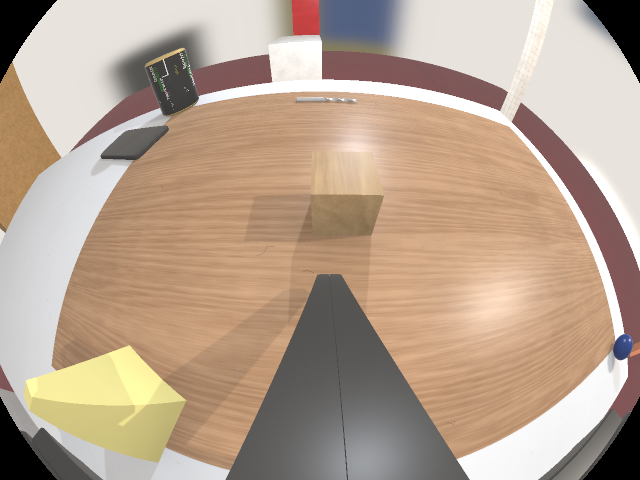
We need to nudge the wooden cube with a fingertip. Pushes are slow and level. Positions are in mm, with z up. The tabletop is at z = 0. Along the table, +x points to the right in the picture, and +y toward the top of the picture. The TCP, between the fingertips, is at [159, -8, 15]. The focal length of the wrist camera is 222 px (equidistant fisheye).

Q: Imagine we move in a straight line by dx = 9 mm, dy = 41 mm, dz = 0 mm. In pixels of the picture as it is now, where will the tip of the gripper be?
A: [343, 214]

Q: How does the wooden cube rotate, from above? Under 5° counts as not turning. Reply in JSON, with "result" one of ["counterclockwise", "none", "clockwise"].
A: {"result": "none"}

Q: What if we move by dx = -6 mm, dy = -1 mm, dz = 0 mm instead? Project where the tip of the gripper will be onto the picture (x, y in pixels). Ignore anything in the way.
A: [318, 279]
